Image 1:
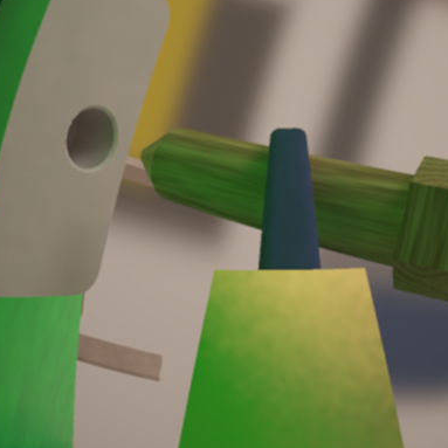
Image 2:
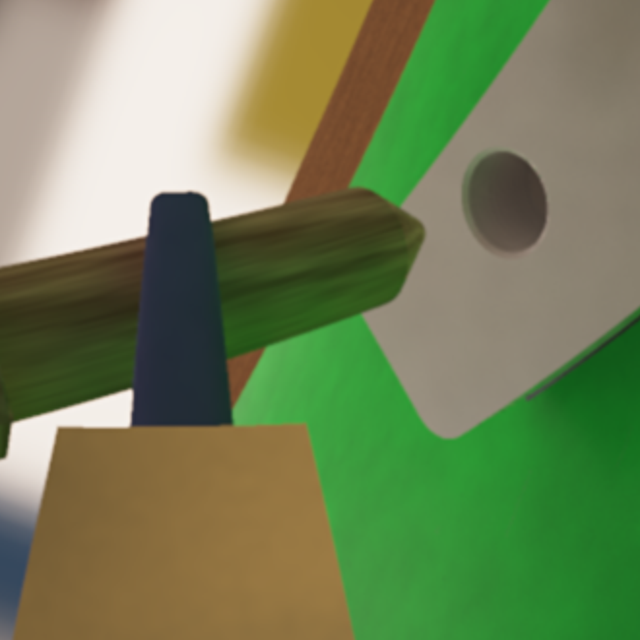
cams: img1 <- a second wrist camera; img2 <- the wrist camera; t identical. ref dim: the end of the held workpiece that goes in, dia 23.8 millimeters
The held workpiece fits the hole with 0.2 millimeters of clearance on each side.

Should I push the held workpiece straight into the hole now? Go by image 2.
Yes. It's lined up and straight, so guide it straight in.
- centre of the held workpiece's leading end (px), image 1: x=145, y=155
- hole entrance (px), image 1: x=93, y=139
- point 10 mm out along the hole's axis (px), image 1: x=109, y=144
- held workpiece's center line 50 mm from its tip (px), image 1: x=273, y=190
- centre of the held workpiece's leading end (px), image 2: x=416, y=231
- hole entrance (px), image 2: x=503, y=203
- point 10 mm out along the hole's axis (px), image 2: x=476, y=212
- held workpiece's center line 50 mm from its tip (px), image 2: x=206, y=293
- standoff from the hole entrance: 29.7 mm
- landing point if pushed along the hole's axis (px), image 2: x=503, y=203
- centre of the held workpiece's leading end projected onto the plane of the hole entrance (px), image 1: x=92, y=139
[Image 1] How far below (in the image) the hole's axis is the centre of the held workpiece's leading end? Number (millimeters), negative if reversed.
0.1
